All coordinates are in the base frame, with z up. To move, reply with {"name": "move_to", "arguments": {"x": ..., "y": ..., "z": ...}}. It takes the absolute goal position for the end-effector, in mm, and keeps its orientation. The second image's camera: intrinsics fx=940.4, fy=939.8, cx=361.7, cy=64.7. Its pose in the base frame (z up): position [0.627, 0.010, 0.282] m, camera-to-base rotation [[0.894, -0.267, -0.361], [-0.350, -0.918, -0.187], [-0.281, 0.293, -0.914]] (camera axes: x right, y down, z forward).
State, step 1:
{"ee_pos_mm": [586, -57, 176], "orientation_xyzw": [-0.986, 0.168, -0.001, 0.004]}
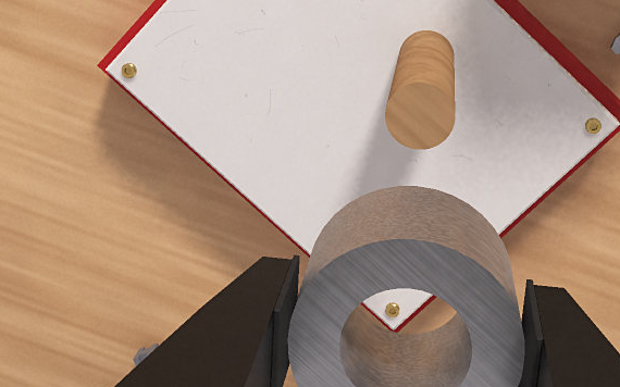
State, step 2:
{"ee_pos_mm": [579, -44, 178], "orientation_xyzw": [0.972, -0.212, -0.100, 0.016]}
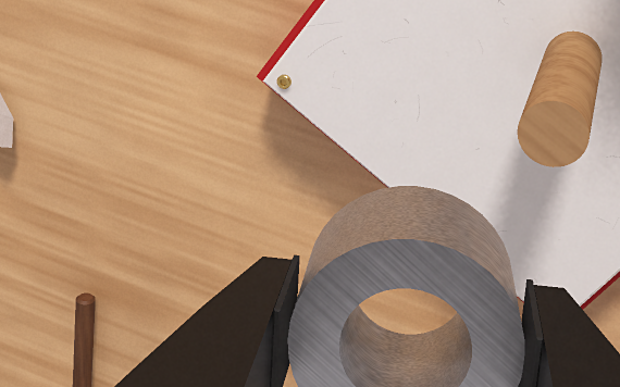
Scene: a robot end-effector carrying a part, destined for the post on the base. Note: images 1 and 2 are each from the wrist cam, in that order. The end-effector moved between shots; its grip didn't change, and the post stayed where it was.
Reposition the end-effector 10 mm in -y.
{"name": "move_to", "arguments": {"x": 579, "y": -54, "z": 178}}
